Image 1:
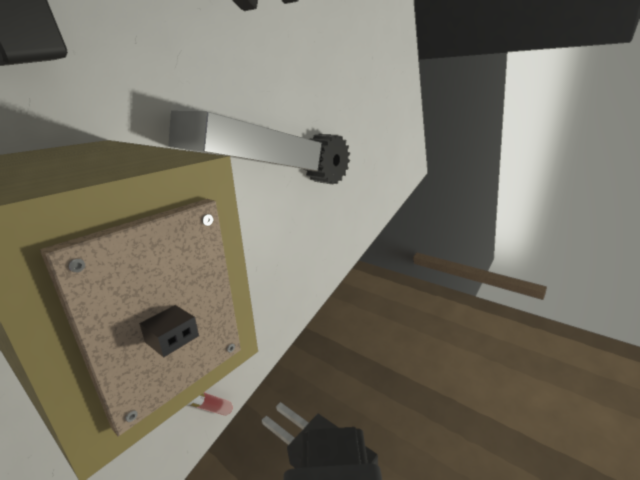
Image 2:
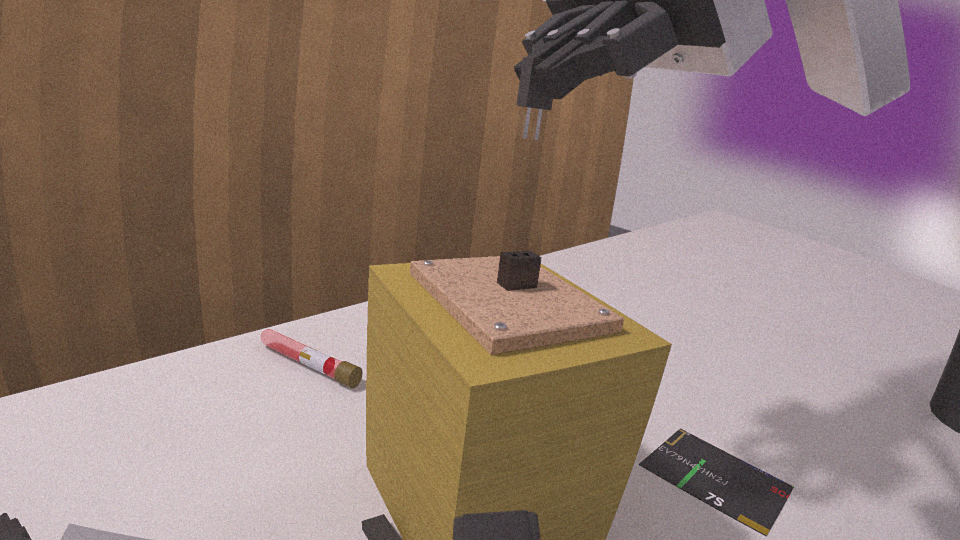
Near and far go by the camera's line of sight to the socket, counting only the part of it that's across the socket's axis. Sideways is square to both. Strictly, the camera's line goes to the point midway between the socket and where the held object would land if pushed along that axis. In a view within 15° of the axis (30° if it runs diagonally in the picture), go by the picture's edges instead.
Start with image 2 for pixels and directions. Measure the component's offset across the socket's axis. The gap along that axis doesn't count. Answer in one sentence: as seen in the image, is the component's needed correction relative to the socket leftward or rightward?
Its needed correction is rightward.

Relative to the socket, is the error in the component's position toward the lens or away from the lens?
Away from the lens

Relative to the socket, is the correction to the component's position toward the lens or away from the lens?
Toward the lens
